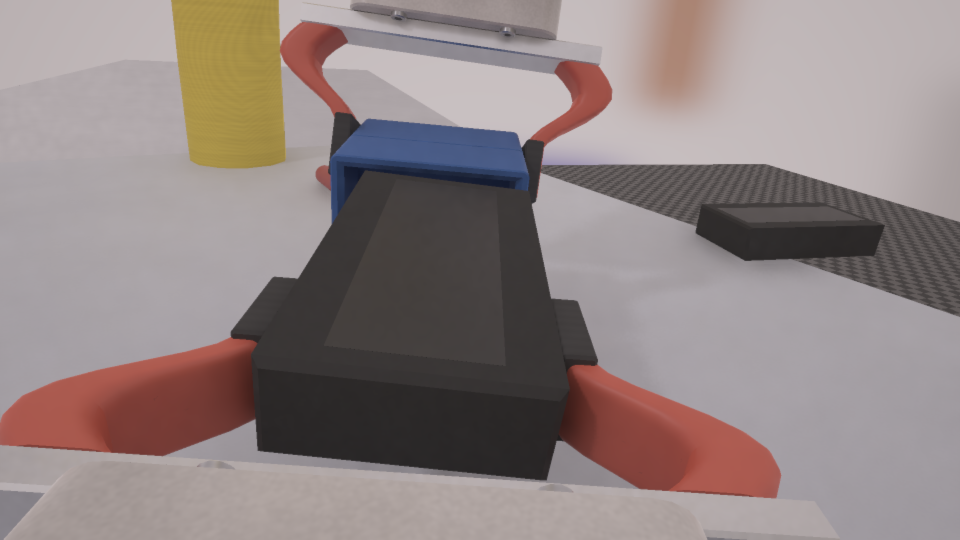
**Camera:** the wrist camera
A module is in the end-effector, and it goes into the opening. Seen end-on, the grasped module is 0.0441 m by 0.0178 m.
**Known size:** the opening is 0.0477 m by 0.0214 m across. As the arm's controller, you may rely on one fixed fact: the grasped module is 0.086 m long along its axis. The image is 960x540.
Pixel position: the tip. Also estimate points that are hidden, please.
(444, 210)

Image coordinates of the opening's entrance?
(427, 212)

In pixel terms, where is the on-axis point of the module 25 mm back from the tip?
(438, 247)

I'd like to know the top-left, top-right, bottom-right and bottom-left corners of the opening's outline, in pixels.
(342, 167), (516, 183), (507, 253), (343, 239)

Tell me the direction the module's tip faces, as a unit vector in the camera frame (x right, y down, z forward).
[0.02, -0.46, 0.89]

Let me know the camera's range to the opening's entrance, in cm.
16.4 cm

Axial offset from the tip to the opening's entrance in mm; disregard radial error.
3.1 mm

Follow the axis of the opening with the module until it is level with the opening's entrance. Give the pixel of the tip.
(445, 206)

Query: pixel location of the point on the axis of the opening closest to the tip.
(426, 215)

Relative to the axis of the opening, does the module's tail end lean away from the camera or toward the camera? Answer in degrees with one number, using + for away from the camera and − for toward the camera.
1.5

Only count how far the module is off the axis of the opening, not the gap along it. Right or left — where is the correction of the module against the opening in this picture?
Left

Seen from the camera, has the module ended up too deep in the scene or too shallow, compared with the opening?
Too shallow

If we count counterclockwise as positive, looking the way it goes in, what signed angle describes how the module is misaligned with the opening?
-2.0°

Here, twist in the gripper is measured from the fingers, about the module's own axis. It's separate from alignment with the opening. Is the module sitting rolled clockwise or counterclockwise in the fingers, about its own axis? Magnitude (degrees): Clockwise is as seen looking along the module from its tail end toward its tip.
2.3° clockwise
